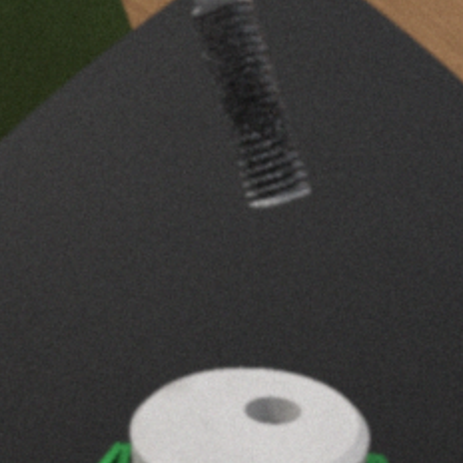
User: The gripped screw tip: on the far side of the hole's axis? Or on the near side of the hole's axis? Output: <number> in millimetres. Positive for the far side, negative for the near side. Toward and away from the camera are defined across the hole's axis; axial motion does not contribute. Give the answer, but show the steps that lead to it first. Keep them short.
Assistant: Tip at x=280, y=200, hole at x=273, y=410
Gap along the axis ≈ 37.0 mm
Pushed straight in, it lands at x=270, y=414
Its miss has a component of 5.0 px to the near side
Scale that way ≈ 2.78 px/mm
Offset = 5.0 / 2.78 = 1.8 mm
=> -1.8
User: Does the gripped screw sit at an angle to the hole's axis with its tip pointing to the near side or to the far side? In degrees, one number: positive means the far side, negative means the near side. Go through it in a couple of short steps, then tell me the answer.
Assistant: If it were straight, the gripped screw would be seen about 81° from end-on
It's seen about 85° from end-on
Its rear end leans 85 - 81 = 4° to the far side, so its tip points to the near side
=> -4
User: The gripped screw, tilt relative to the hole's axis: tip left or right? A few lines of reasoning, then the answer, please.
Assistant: Tip at x=280, y=200
30 mm back along its center line: x=223, y=13
If it were straight, that would be at x=283, y=3
The difference has a component of 61.6 px left
At about 6.82 px/mm, that's 61.6 / 6.82 = 9.0 mm
Its rear end leans asin(9.0 / 30) = 17° that way, so its tip points right
=> Right
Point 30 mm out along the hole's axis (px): x=281, y=242
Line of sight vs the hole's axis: 61°
